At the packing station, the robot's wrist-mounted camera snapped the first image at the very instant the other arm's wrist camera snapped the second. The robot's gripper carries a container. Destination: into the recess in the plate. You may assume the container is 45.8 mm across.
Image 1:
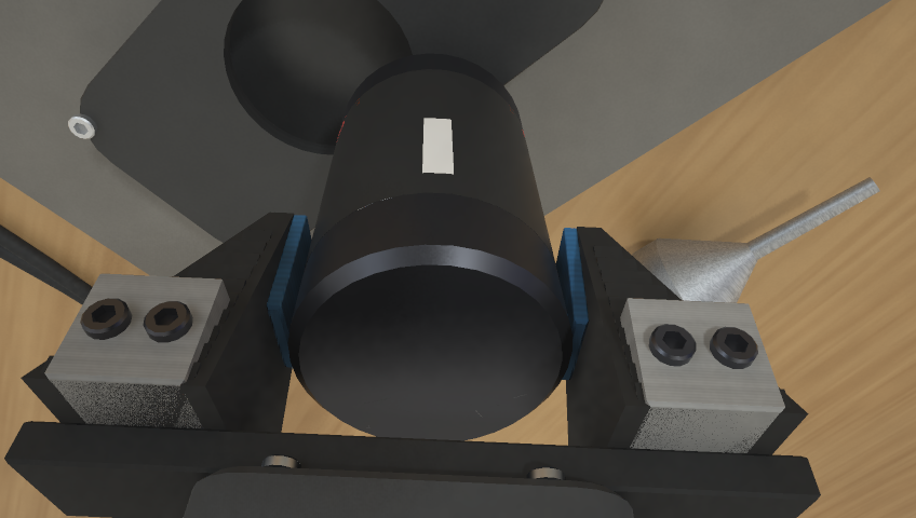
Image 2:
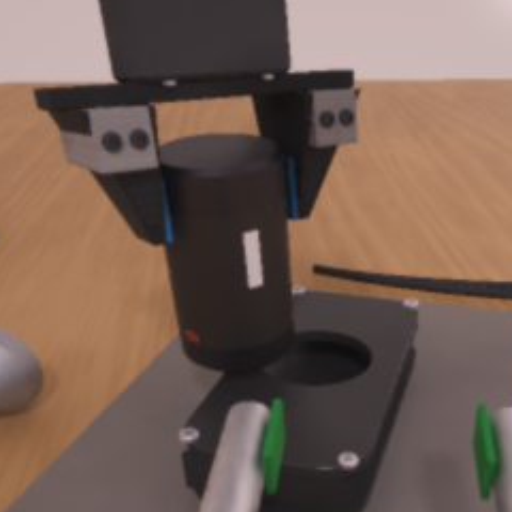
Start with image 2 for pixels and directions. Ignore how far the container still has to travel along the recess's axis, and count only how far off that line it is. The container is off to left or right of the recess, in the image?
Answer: Left

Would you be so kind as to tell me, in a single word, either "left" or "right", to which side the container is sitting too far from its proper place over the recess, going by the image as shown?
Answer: left

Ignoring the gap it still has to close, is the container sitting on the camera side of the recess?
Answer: Yes

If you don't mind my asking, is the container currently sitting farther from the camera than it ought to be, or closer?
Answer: closer

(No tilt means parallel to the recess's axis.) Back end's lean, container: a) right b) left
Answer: b

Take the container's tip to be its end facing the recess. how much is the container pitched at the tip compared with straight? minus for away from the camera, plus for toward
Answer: -3°

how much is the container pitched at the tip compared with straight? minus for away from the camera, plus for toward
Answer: -3°

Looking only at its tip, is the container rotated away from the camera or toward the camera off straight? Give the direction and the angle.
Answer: Away from the camera, 3°
